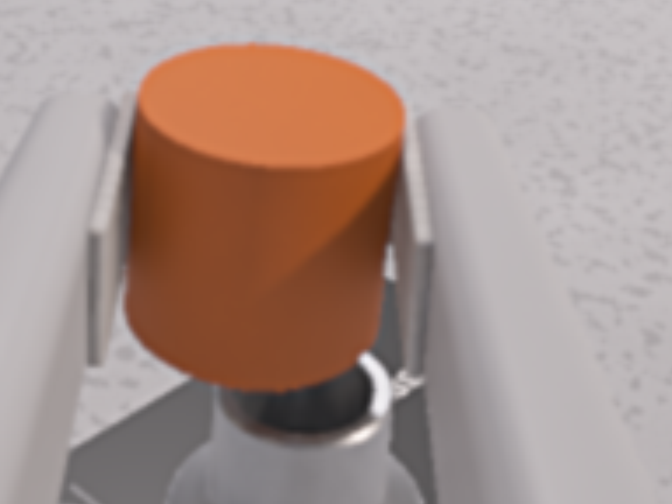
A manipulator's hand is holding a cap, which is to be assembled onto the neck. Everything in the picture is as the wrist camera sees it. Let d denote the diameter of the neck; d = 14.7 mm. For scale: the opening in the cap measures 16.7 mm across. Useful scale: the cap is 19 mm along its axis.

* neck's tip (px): (304, 385)
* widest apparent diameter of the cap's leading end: 257 px
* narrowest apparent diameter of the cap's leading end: 151 px
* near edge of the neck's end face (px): (302, 446)
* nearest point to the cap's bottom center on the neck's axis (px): (309, 311)
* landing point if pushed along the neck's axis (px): (247, 384)
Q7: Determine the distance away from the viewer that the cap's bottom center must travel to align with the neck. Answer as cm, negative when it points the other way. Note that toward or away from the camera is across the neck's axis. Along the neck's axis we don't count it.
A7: 0.03
